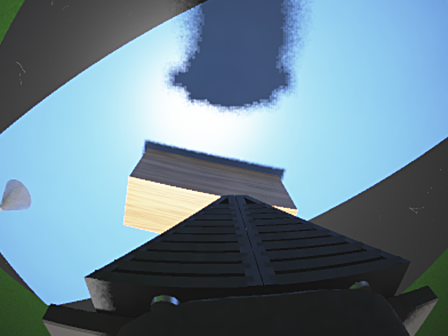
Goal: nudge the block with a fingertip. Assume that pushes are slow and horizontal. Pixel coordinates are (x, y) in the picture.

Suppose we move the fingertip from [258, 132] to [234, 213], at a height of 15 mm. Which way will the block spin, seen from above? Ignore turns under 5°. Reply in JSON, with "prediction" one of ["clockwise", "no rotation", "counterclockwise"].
{"prediction": "clockwise"}

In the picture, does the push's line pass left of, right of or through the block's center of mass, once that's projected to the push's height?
Right of it

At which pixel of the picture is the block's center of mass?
[209, 199]

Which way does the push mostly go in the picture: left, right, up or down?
down
